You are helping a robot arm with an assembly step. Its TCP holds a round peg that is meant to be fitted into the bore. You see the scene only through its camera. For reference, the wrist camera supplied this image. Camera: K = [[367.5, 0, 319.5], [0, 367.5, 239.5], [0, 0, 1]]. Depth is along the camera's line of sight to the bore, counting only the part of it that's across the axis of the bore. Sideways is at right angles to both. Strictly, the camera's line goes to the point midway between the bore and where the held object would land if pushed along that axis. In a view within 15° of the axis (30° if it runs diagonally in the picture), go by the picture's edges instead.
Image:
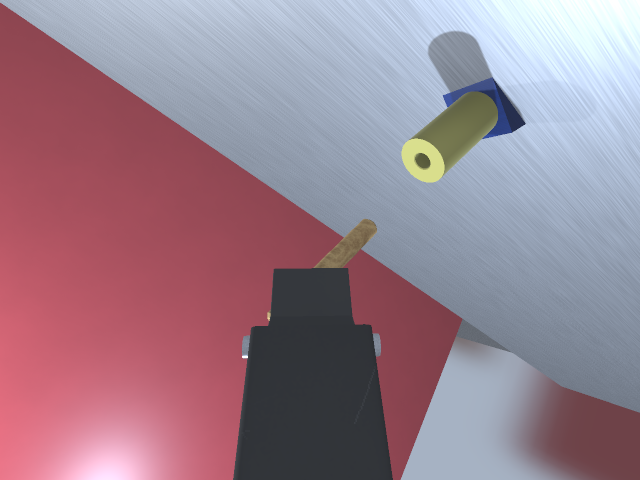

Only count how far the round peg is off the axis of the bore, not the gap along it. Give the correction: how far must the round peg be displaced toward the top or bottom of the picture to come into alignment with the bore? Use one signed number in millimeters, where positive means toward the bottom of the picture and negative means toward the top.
-4 mm
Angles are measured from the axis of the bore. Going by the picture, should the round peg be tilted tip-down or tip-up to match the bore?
tip-down
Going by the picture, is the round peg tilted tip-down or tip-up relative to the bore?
tip-up
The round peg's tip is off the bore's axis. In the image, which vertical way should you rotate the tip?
Down
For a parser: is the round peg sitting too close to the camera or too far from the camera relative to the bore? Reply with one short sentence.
It is too close to the camera.
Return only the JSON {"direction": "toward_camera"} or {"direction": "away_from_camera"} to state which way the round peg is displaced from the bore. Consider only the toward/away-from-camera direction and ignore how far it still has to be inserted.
{"direction": "toward_camera"}
